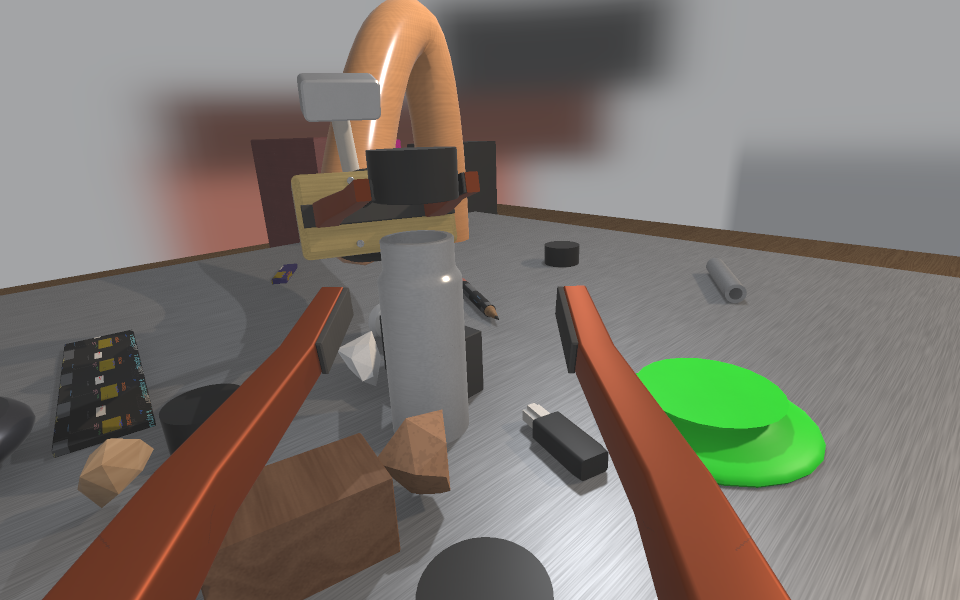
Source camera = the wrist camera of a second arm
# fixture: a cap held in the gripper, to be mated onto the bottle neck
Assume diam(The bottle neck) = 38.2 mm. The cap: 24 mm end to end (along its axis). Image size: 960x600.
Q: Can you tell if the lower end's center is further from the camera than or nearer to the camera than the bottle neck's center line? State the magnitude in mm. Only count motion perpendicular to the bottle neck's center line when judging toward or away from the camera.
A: Unclear from this view: probably between 5.0 mm nearer and 6.0 mm further. A closer look or another angle would help.

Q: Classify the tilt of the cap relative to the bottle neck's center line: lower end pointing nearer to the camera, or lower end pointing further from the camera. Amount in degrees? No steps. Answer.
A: 0.0 deg
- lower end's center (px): (415, 198)
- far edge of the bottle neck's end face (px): (416, 230)
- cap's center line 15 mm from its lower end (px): (412, 167)
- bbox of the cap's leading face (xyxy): [370, 193, 458, 205]
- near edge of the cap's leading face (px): (415, 204)
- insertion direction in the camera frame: [0.03, 0.94, 0.33]
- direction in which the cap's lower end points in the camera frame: [0.03, 0.94, 0.33]
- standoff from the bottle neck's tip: 19.6 mm
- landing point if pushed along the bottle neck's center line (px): (418, 237)
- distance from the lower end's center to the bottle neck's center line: 1.6 mm
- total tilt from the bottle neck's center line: 0.1 deg
